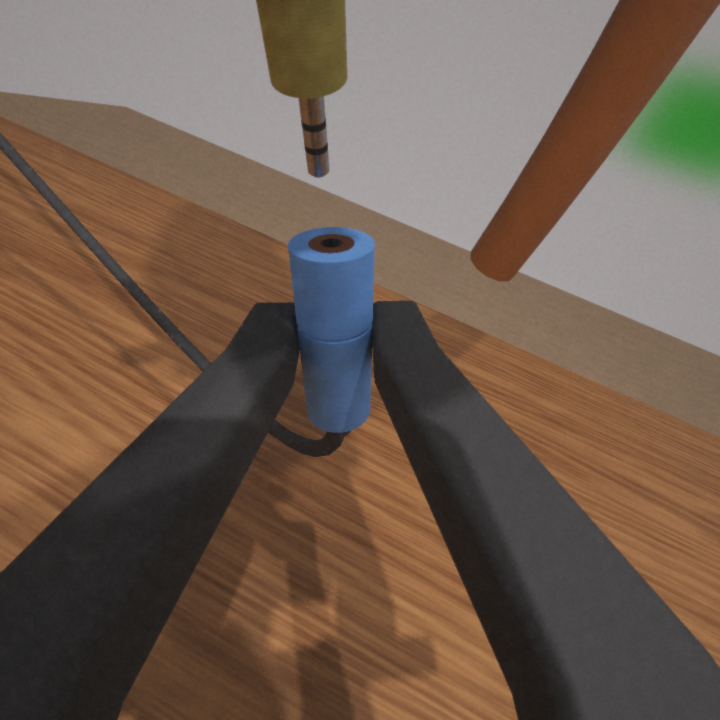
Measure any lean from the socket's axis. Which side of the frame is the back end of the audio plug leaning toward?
Left

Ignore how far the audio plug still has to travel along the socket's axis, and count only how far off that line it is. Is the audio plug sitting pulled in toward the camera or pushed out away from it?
Pushed out away from the camera, 3.3 mm.

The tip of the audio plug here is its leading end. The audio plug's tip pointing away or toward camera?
away

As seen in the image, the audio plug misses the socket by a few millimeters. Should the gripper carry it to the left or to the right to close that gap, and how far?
To the right, 1.5 mm

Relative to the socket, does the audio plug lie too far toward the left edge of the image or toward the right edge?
It lies too far toward the left edge.
